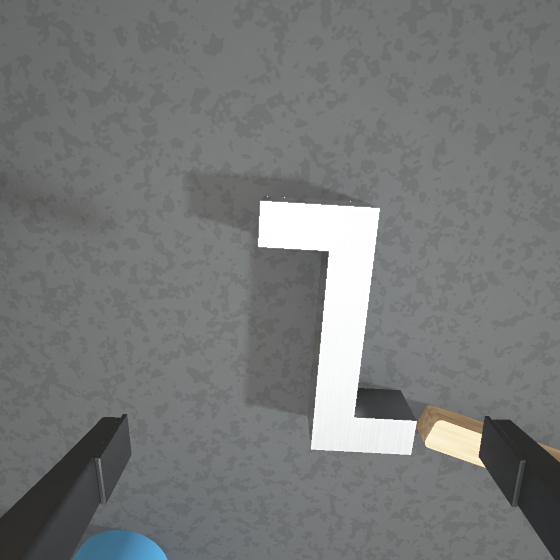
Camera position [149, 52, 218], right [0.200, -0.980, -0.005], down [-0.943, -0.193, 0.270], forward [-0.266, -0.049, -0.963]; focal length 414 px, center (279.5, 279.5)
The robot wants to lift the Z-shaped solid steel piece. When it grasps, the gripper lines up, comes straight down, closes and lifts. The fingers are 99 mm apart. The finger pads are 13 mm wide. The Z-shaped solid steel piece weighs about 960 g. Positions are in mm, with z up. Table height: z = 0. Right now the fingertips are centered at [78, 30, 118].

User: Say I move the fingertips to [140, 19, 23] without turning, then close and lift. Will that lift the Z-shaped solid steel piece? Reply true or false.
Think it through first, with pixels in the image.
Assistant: Open fingertips: [241, 196] and [454, 197]
Their height above the table: 23 mm
Way in: clear.
The fingers overlap it by 8 mm from their tips.
They meet a corner or a slope.
That's too steep for friction to hold.
Answer: false

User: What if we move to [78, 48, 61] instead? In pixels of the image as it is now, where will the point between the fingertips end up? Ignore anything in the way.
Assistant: [255, 341]

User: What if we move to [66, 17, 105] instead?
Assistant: [336, 449]
